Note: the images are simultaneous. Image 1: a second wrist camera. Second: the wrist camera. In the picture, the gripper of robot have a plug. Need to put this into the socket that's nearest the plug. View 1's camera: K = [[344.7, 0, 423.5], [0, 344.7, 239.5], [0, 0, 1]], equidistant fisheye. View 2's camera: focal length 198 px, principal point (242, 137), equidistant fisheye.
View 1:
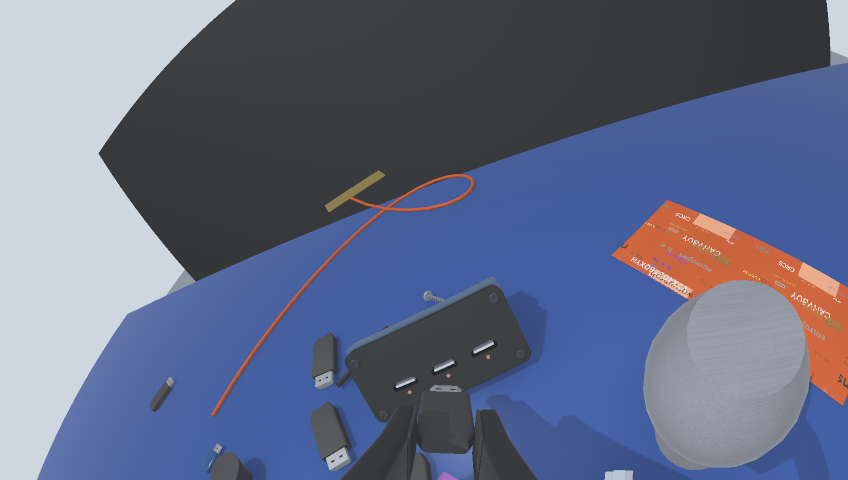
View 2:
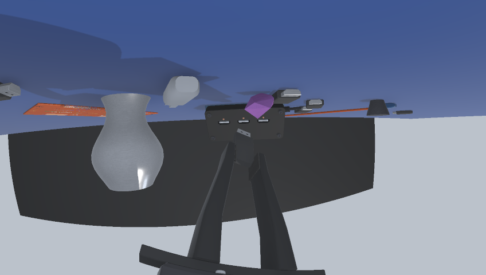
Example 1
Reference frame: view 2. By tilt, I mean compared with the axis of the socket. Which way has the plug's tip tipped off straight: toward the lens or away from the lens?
Away from the lens, by 2°.

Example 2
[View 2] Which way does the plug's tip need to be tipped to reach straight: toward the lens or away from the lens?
Toward the lens, by 2°.

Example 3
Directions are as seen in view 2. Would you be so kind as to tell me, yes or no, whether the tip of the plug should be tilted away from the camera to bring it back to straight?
No

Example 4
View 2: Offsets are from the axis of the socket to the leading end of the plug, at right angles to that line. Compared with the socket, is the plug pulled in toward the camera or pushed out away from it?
Pulled in

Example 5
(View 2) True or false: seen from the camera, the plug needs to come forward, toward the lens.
False

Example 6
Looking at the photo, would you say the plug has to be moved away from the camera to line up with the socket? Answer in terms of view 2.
Yes

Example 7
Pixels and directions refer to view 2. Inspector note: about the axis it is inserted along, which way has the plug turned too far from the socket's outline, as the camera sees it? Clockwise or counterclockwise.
clockwise

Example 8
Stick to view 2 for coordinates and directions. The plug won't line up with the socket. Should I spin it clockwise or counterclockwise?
Spin it 29° counterclockwise.

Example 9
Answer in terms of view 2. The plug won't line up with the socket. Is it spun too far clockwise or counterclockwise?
It's spun 29° too far clockwise.
